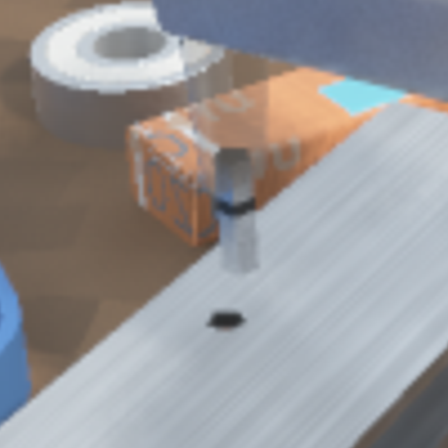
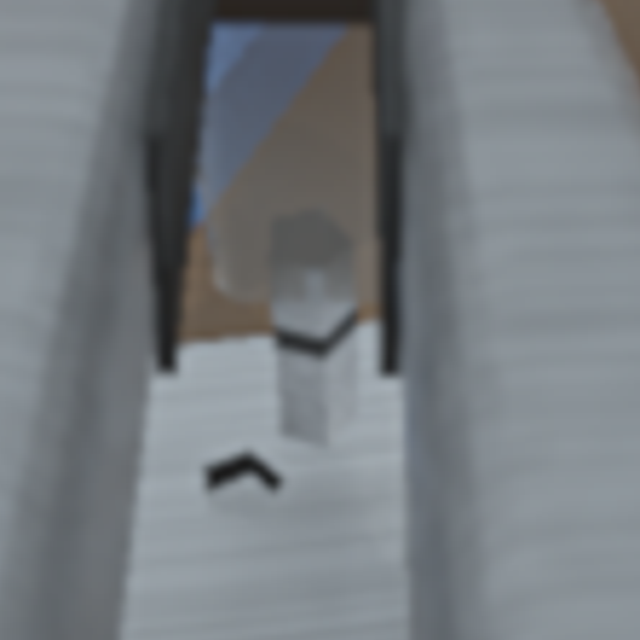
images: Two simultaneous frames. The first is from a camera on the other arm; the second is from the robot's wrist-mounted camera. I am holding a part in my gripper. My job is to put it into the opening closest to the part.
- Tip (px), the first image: (241, 266)
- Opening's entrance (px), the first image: (226, 320)
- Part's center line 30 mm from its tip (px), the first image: (225, 59)
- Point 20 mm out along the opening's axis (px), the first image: (215, 186)
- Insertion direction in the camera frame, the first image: [0.02, 0.88, 0.48]
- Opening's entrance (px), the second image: (241, 484)
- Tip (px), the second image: (316, 417)
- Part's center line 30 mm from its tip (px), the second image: (299, 60)
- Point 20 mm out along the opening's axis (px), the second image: (222, 277)
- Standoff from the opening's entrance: 5 mm
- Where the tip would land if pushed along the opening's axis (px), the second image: (318, 469)
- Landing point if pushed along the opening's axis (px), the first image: (244, 301)
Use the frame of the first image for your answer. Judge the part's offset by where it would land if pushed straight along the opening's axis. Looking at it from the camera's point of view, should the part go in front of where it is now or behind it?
front
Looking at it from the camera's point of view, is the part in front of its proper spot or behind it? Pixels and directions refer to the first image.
behind
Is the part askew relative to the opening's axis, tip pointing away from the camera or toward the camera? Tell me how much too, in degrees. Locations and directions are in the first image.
0.0°
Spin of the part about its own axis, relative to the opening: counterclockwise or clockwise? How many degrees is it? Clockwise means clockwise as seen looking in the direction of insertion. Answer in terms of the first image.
Clockwise, 8.7°
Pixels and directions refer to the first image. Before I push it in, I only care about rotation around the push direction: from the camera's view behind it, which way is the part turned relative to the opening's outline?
Clockwise
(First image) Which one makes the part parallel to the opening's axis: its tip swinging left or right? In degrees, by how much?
0.0°
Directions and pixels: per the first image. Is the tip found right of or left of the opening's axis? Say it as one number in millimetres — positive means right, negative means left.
2
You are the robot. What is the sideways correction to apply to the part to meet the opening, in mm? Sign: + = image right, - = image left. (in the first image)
-2 mm
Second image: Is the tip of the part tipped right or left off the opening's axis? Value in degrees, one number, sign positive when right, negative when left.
0.0
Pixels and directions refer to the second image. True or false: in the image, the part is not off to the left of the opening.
True
